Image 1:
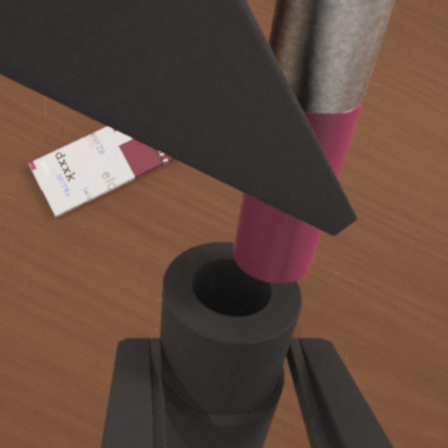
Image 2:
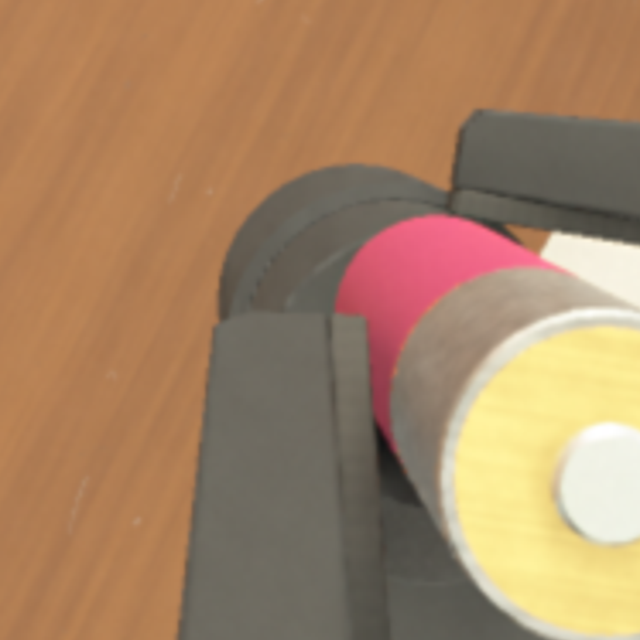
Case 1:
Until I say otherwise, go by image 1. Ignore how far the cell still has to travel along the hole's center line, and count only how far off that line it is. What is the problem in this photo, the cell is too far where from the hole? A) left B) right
B
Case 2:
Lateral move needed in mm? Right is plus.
-6.0 mm
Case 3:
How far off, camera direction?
4.0 mm too far from the camera.
